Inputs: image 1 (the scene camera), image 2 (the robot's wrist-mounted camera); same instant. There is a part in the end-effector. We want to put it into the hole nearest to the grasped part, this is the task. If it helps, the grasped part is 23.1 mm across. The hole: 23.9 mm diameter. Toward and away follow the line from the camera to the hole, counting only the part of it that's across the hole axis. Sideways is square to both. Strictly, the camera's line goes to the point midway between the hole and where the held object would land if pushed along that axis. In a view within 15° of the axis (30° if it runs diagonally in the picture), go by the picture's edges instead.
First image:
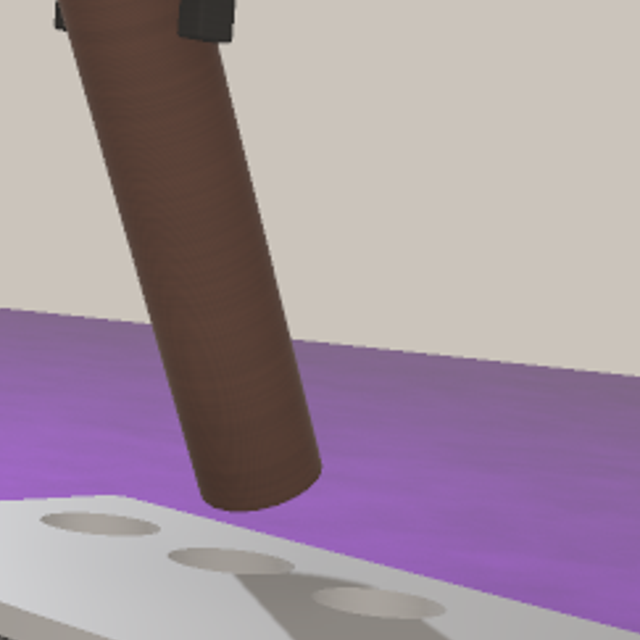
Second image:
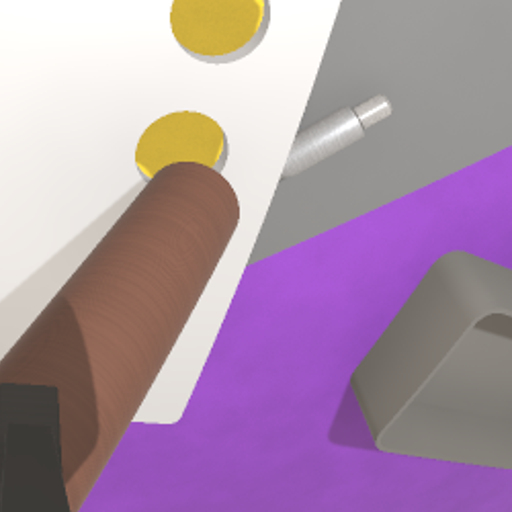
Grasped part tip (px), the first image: (260, 477)
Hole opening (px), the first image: (231, 560)
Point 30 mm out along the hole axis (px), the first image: (247, 401)
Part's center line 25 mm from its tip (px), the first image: (229, 358)
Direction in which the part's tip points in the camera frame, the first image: [0.19, 0.82, 0.54]
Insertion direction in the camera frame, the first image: [-0.11, 0.98, 0.18]
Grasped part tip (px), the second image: (192, 206)
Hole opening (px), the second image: (182, 154)
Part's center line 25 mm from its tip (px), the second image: (157, 259)
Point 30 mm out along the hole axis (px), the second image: (207, 221)
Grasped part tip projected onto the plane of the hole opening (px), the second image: (179, 171)
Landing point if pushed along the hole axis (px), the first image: (252, 566)
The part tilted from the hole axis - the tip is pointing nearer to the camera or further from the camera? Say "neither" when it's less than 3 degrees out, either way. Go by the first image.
Further
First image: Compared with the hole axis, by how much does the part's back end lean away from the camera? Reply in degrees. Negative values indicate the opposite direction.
-22.5
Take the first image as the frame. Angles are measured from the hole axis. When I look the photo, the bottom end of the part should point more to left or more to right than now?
left
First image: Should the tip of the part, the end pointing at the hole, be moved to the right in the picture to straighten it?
No
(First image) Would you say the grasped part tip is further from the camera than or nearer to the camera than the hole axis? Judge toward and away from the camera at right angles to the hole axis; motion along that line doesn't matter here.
Nearer
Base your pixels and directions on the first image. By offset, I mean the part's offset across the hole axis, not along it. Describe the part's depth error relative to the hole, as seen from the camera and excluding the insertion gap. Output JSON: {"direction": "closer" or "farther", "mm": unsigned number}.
{"direction": "closer", "mm": 3.0}
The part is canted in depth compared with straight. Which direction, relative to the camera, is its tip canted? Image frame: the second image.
Away from the camera
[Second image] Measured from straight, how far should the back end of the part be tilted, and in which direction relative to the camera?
15.0°, away from the camera
